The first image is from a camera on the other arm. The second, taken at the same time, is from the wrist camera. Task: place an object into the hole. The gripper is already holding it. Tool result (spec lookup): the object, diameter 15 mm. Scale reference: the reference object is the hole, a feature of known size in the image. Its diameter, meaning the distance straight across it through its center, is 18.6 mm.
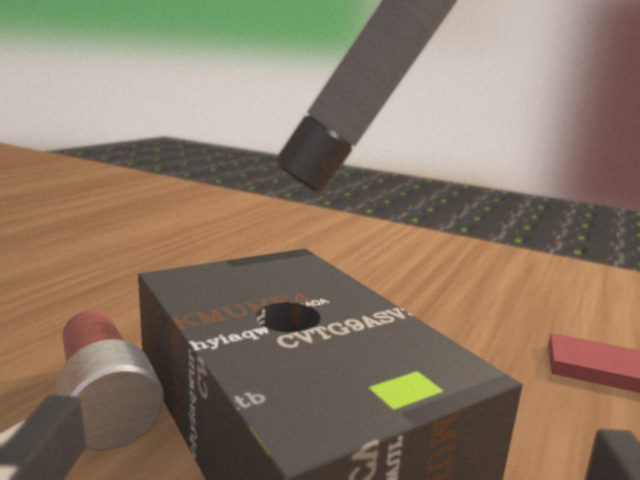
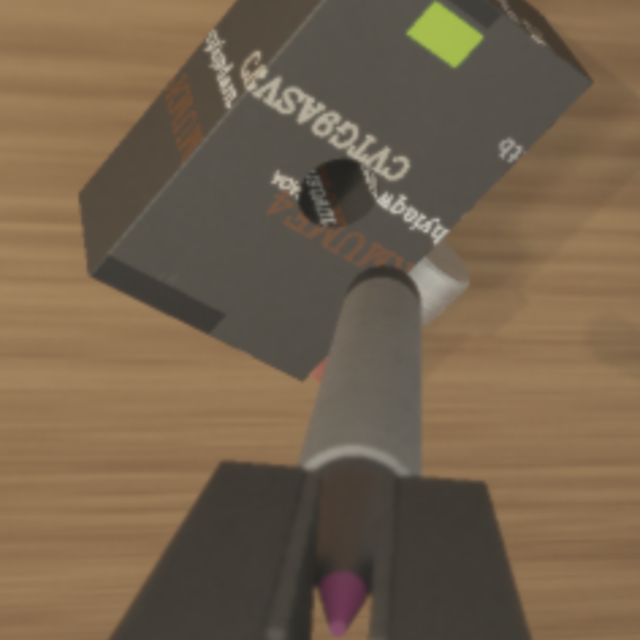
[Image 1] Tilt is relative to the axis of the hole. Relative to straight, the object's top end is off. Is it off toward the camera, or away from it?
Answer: away
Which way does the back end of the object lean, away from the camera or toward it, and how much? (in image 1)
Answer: Away from the camera, 6 degrees.
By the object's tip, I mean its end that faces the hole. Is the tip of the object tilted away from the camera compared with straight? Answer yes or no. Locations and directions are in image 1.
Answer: no
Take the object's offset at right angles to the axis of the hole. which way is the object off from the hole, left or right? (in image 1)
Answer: right
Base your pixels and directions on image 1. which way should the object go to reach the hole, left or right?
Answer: left
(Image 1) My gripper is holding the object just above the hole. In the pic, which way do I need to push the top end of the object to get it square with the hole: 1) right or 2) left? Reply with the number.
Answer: 2
